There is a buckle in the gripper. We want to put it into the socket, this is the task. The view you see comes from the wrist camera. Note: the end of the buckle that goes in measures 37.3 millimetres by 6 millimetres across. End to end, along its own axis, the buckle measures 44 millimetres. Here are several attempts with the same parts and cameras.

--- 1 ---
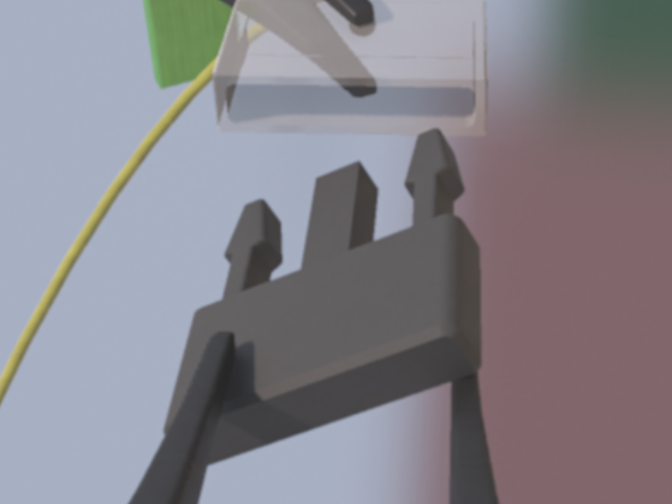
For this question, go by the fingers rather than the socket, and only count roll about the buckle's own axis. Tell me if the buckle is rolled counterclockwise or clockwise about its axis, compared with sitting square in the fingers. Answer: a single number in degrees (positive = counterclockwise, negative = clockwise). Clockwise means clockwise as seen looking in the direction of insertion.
27
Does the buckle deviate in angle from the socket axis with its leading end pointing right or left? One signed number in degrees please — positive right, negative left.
0
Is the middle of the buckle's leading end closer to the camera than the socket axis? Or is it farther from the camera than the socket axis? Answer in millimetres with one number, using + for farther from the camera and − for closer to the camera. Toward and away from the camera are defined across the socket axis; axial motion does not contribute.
5.5
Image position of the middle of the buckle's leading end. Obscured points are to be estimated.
(347, 181)

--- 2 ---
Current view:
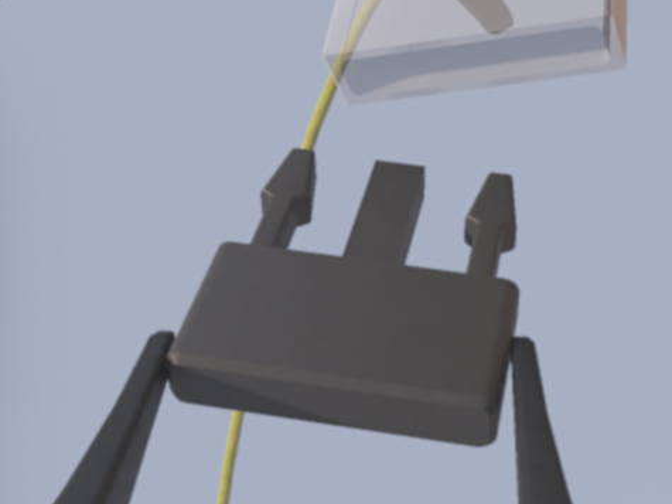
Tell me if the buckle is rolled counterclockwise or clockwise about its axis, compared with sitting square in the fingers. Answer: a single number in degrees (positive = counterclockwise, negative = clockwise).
-1
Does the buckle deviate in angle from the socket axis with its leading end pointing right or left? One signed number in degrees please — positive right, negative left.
4
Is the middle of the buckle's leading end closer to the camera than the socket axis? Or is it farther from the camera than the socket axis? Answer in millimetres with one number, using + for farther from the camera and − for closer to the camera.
19.0
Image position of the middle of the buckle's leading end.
(400, 176)

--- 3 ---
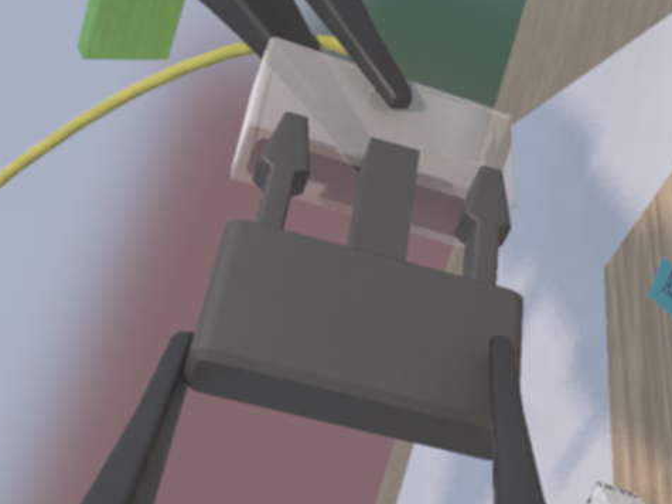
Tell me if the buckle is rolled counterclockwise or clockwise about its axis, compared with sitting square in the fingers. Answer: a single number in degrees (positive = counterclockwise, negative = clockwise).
-17
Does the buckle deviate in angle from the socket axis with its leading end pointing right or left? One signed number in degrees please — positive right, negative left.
3
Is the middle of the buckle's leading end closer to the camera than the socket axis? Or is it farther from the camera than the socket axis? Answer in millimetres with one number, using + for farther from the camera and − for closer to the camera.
-8.0
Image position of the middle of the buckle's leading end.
(390, 154)

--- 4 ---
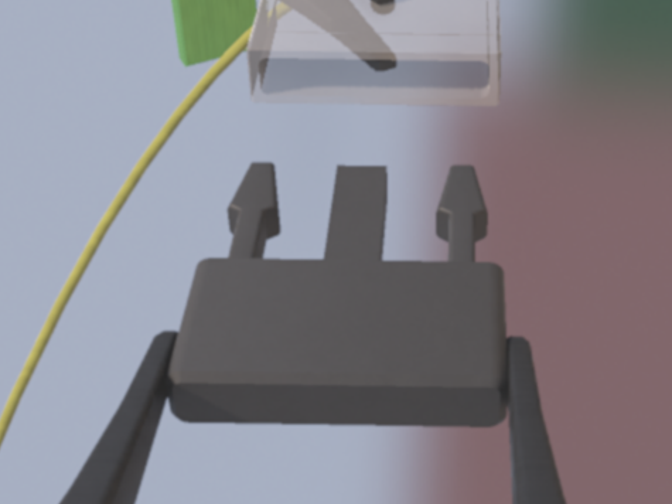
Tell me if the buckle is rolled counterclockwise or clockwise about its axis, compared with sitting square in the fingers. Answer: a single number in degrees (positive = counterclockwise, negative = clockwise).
0
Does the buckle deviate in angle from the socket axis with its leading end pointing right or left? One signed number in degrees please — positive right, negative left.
0
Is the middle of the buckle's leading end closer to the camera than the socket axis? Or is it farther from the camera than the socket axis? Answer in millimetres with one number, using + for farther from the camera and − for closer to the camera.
0.0
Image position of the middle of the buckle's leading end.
(362, 179)

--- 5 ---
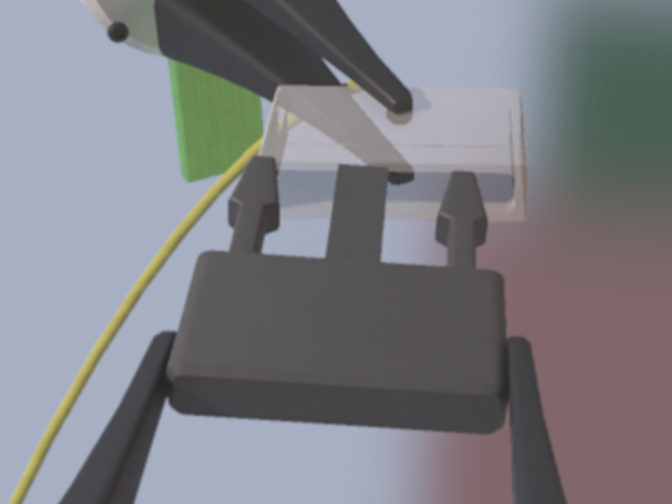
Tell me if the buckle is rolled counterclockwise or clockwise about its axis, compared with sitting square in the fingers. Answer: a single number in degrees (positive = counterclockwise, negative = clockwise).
-4
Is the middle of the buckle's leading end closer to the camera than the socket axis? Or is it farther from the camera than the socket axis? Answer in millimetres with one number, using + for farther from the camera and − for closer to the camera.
-6.5
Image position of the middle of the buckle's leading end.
(362, 179)

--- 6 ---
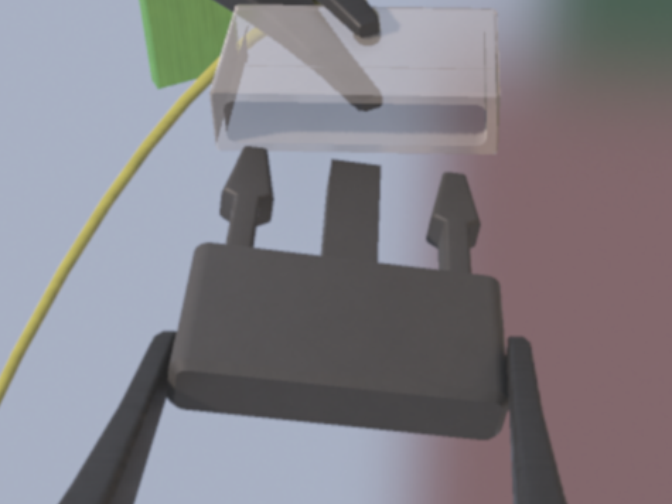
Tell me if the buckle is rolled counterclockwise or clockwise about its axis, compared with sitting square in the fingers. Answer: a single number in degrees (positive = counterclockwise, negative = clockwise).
-10
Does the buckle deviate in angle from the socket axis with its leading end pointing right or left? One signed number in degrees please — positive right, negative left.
-2
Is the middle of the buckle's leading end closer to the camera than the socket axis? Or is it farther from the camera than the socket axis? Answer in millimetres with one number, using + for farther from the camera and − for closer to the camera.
7.5
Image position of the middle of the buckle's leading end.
(353, 175)
